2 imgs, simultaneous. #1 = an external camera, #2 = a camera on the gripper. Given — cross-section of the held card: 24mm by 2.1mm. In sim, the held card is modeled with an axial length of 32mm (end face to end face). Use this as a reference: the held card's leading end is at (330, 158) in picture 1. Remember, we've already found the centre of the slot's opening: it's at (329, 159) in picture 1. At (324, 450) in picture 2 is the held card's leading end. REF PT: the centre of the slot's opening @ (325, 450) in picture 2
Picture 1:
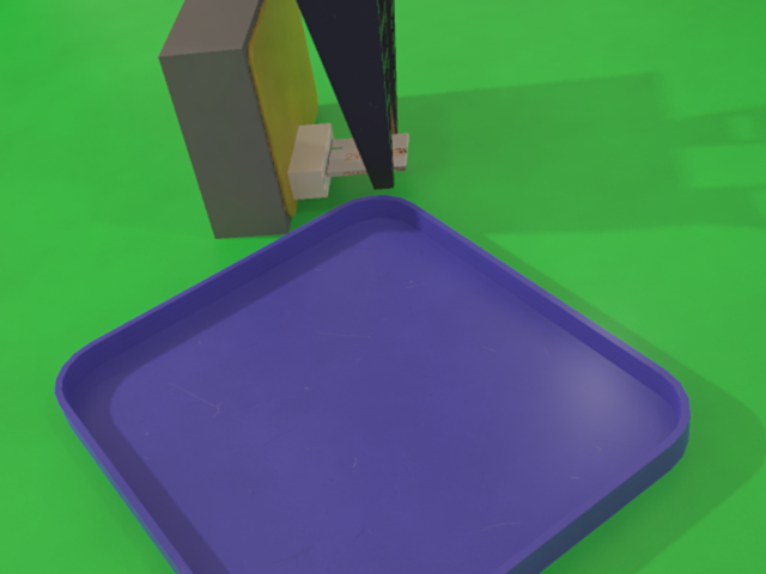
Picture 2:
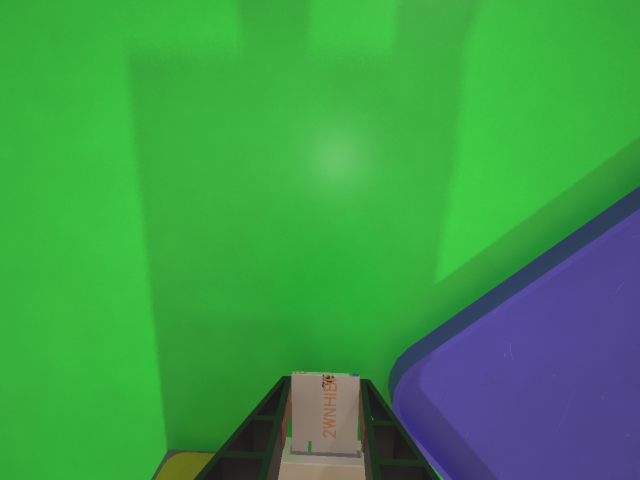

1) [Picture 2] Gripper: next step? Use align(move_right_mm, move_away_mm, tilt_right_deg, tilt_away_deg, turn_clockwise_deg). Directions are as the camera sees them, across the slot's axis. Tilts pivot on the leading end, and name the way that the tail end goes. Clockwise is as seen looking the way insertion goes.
align(0.6, 0.1, 0, 0, 0)
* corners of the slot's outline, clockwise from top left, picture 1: (331, 138), (333, 145), (326, 181), (325, 173)
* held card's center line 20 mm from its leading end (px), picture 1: (378, 154)
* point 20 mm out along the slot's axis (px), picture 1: (377, 155)
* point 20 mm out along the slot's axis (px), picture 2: (326, 403)
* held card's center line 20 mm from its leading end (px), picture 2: (325, 403)
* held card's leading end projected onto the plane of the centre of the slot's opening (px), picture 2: (324, 451)
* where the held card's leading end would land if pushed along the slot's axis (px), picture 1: (329, 158)

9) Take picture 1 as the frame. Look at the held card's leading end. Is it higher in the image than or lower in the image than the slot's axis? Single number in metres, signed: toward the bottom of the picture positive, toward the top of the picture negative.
-0.0004

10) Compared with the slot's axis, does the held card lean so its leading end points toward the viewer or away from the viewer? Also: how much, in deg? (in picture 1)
0 deg
